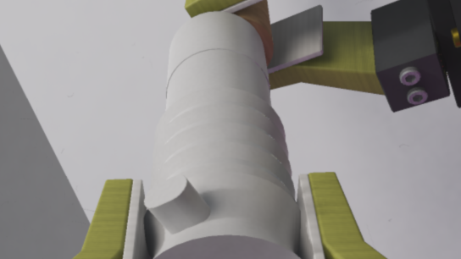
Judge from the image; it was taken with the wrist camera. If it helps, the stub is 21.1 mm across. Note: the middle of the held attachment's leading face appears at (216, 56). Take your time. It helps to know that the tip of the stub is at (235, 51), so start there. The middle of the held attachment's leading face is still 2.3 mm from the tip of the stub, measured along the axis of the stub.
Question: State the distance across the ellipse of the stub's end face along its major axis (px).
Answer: 75 px
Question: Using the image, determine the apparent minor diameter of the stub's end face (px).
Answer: 63 px
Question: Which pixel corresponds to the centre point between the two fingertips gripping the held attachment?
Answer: (222, 216)
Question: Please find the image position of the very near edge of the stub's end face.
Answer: (234, 18)
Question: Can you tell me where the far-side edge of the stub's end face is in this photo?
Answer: (236, 81)
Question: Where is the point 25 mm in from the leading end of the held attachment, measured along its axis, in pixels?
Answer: (218, 106)
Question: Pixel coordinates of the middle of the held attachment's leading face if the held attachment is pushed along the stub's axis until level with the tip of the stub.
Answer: (216, 51)
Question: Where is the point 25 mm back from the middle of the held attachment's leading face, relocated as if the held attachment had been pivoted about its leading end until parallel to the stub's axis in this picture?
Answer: (218, 117)
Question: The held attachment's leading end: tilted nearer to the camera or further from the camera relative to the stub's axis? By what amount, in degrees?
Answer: Further, 7.8°
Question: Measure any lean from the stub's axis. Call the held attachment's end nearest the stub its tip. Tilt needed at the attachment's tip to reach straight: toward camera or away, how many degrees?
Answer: Toward, 7.8°
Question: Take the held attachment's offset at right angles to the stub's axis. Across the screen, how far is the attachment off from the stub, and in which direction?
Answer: 5.4 mm to the left
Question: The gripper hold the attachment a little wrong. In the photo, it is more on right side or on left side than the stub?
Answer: Left side
